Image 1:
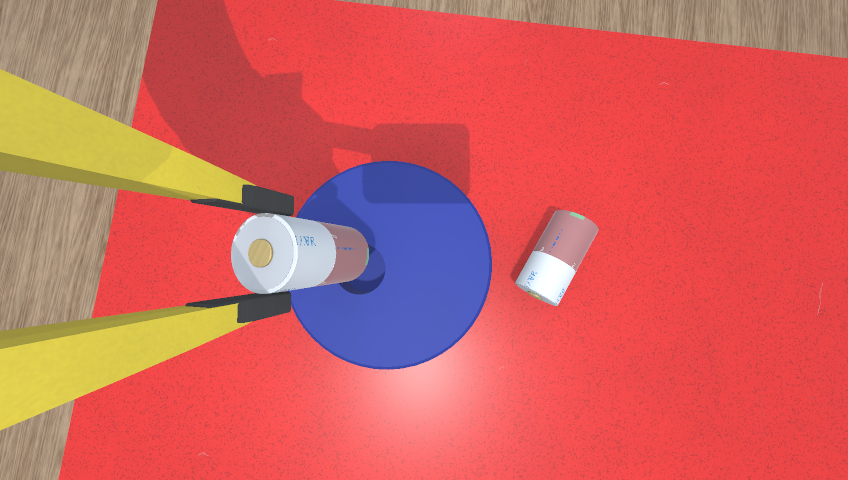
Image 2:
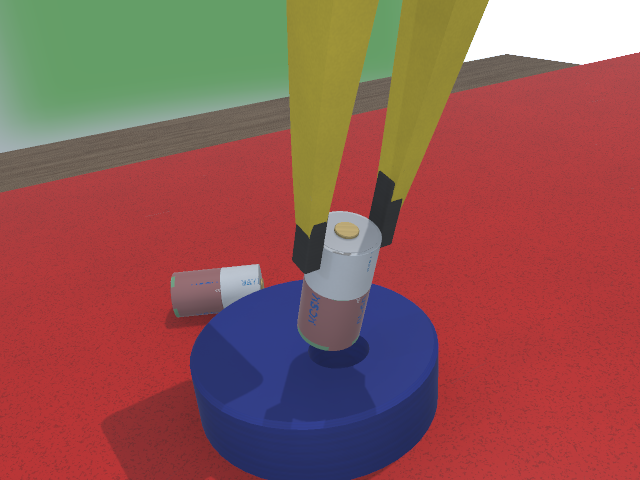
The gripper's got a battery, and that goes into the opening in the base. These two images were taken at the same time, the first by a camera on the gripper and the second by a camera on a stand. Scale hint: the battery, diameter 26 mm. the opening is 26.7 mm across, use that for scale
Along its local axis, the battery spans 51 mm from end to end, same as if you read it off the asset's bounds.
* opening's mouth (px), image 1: (359, 268)
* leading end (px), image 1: (344, 254)
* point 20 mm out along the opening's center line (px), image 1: (351, 268)
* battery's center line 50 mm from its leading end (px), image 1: (262, 253)
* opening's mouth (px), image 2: (338, 349)
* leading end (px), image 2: (328, 327)
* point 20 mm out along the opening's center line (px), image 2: (335, 310)
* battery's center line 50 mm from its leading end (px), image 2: (346, 231)
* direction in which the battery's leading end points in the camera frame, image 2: [-0.12, 0.77, 0.62]
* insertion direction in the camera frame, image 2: [0.08, 0.89, 0.44]
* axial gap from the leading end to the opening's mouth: 16.7 mm
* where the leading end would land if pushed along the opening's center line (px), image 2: (331, 360)
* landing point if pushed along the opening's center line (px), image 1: (352, 255)

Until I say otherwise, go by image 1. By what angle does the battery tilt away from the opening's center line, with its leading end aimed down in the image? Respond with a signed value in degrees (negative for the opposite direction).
-2

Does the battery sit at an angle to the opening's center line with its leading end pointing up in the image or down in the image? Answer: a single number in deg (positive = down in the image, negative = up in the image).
-2

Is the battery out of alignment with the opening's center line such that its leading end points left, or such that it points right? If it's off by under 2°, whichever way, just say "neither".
right

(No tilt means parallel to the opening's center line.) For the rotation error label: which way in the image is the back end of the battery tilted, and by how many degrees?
Left, 17°

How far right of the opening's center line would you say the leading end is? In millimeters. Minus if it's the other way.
-4.2

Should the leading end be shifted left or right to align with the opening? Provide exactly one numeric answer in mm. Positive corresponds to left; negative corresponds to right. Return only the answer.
-4.2

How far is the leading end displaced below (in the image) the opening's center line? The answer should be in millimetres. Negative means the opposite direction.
-7.0

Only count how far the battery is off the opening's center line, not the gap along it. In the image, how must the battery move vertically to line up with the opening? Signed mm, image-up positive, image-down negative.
-7.0 mm

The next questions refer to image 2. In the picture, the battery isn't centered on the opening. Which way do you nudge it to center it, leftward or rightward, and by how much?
Rightward, 3.5 mm
